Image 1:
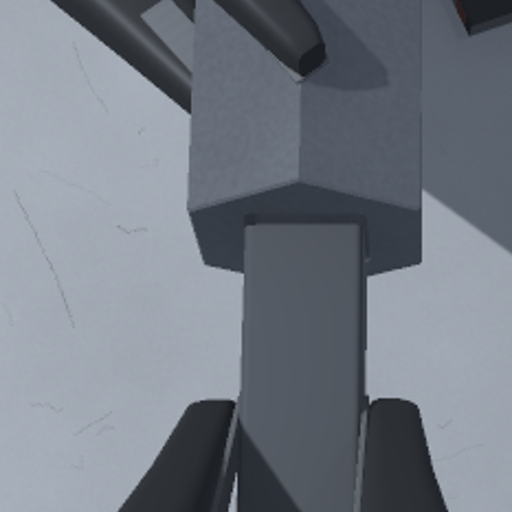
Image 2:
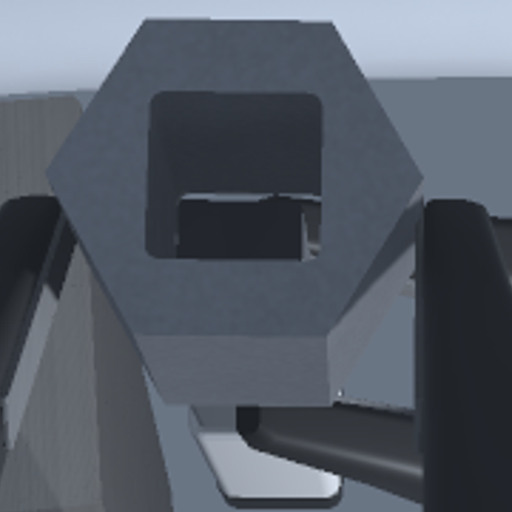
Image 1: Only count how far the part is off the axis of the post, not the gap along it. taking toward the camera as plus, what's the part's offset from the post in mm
+2.0 mm
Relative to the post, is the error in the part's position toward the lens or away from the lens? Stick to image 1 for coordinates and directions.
Toward the lens
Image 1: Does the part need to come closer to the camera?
No.
